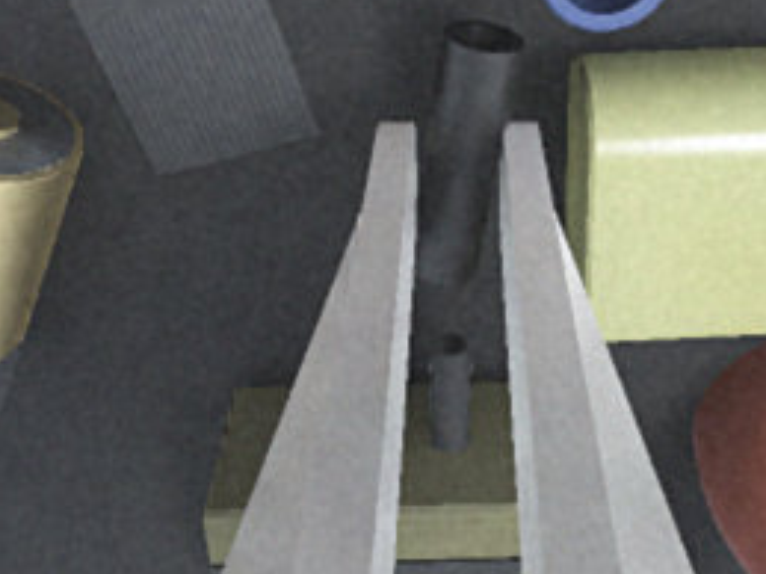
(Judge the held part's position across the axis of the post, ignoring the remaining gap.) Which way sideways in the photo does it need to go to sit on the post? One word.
right
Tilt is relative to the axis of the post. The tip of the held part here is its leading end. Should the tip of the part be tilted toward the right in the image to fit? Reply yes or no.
yes
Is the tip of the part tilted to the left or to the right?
The tip is tilted to the left.
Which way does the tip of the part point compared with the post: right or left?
Left
